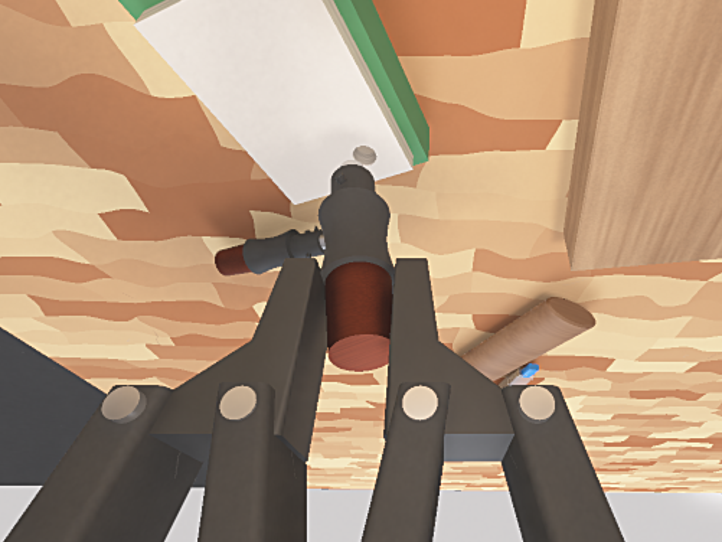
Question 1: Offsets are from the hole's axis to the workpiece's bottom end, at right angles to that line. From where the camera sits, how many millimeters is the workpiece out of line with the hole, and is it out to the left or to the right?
2.6 mm, to the left
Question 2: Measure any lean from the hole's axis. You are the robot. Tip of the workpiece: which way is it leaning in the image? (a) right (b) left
b
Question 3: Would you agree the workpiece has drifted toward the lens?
Yes
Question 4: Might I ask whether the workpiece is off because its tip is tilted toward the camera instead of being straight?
No
